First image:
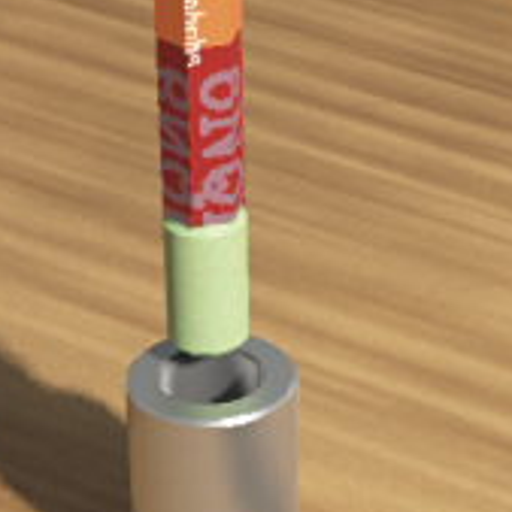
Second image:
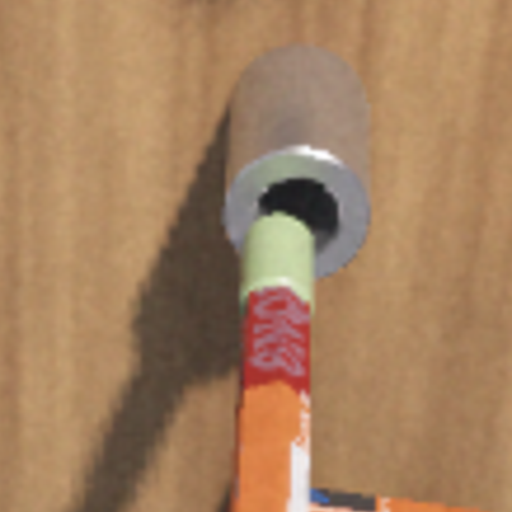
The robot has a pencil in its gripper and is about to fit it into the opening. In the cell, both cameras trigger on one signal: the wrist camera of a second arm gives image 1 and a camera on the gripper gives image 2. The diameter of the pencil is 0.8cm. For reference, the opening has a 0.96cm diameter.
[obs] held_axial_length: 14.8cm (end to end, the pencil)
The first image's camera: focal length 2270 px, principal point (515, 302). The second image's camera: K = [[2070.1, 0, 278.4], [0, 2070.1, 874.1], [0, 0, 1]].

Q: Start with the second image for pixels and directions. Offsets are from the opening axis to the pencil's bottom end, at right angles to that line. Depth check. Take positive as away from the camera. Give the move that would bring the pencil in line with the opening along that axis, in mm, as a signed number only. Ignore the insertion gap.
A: -2
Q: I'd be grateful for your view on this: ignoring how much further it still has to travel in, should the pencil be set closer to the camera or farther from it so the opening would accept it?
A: closer
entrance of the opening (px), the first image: (211, 374)
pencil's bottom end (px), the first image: (208, 340)
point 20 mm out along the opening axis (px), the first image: (206, 195)
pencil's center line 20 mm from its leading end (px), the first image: (202, 160)
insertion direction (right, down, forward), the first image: [-0.04, 0.85, 0.52]
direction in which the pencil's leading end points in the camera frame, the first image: [-0.04, 0.85, 0.52]
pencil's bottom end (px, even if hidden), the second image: (278, 241)
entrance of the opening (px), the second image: (297, 218)
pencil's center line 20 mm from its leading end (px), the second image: (274, 340)
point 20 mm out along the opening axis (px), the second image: (295, 316)
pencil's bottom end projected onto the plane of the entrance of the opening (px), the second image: (278, 231)
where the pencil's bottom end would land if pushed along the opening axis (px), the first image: (208, 359)
